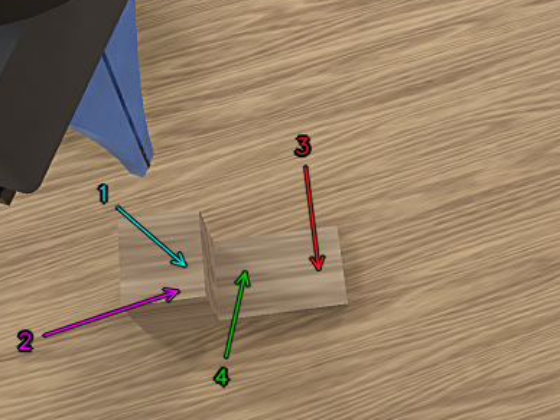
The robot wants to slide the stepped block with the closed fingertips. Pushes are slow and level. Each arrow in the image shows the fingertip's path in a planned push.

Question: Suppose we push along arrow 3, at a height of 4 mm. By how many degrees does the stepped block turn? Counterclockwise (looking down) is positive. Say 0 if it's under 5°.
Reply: -19
